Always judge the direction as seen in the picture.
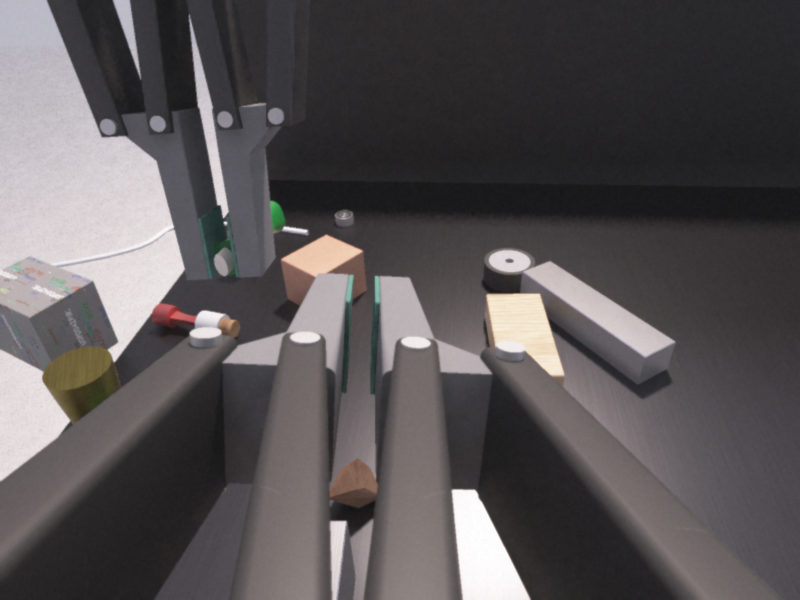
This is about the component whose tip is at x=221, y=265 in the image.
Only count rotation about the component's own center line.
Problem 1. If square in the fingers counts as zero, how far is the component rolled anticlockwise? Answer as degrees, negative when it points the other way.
11
